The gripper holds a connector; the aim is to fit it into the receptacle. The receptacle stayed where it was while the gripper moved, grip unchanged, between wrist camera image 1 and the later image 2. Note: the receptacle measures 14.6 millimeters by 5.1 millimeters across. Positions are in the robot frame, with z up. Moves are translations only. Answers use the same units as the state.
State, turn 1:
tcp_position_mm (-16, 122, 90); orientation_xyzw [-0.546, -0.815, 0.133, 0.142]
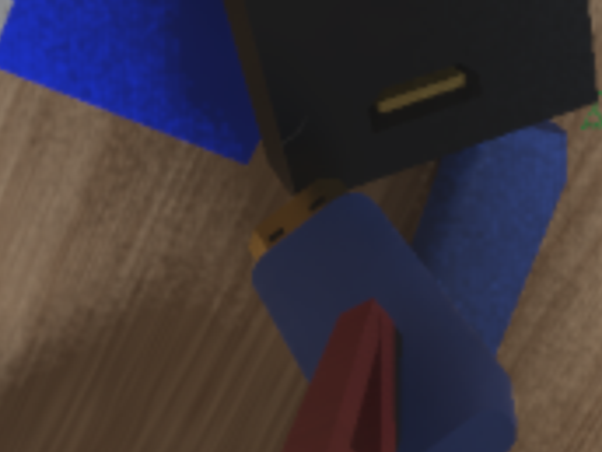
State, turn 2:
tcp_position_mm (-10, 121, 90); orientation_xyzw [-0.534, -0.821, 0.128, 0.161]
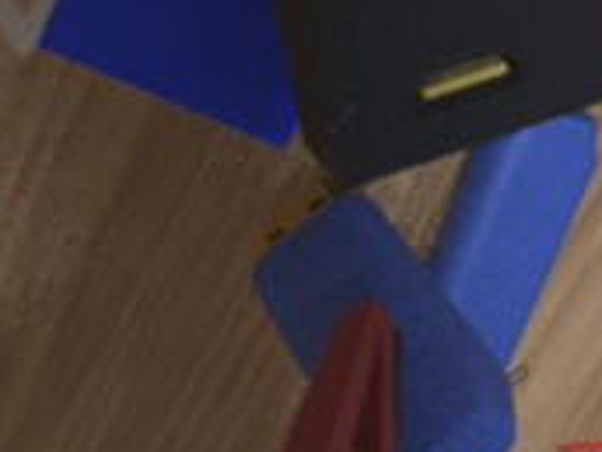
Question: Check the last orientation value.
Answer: [-0.534, -0.821, 0.128, 0.161]

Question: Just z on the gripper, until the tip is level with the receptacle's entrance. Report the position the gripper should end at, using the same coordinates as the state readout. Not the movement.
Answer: (-10, 121, 90)

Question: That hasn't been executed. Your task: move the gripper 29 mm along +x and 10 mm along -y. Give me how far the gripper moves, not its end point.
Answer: (29, -10, 0)

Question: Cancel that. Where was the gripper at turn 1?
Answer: (-16, 122, 90)
